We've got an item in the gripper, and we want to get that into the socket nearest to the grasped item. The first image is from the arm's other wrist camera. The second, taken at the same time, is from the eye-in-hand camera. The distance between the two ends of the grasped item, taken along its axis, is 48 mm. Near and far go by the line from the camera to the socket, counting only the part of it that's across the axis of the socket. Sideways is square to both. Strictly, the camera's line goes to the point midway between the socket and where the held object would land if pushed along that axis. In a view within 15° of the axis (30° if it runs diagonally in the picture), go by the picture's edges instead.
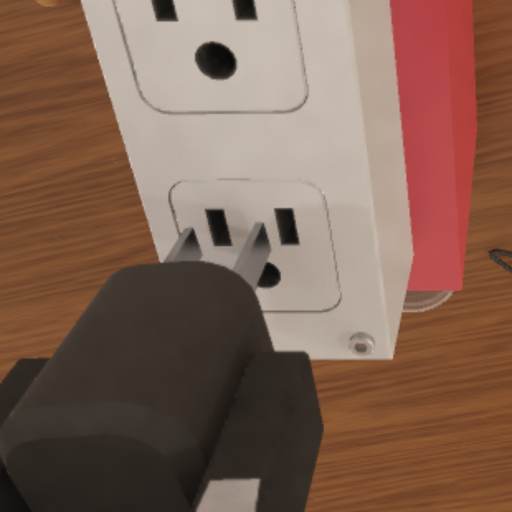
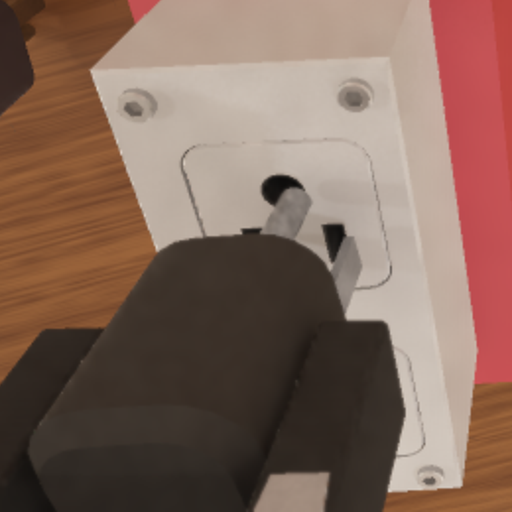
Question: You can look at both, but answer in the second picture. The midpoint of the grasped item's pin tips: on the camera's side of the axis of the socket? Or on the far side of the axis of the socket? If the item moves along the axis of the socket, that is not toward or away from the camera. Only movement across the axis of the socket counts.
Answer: Camera's side
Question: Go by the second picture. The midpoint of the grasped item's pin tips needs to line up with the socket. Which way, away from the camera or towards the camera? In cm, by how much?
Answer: Away, 0.2 cm
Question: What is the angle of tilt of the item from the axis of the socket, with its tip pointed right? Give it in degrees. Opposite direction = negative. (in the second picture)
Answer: +2
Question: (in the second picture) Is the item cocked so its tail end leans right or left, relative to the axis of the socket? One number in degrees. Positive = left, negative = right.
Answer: +2
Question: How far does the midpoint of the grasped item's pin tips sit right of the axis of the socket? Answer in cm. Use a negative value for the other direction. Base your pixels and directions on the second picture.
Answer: +0.3
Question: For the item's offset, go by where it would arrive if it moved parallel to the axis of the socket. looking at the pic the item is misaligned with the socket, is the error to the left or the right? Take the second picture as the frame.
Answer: to the right
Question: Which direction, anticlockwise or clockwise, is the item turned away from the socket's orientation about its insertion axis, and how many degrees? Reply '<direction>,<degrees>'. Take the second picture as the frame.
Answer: anticlockwise,3
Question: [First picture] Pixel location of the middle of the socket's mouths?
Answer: (257, 249)
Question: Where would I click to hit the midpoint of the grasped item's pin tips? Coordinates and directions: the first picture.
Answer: (236, 259)
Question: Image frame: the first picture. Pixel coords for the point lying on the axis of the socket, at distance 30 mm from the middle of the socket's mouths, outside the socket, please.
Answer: (190, 377)
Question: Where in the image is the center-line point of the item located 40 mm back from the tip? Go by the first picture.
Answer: (140, 456)
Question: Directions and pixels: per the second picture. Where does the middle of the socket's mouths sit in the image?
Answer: (290, 221)
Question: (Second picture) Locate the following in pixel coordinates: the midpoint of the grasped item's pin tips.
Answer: (306, 228)
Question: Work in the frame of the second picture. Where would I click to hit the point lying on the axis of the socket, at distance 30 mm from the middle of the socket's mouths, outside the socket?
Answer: (221, 379)
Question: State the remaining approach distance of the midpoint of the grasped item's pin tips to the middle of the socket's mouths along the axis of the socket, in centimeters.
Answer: 0.2 cm
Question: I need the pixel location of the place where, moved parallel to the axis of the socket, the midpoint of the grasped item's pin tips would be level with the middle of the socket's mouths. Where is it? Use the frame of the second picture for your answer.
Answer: (310, 218)
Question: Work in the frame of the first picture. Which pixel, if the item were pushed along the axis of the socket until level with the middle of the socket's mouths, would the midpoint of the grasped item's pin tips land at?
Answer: (241, 251)
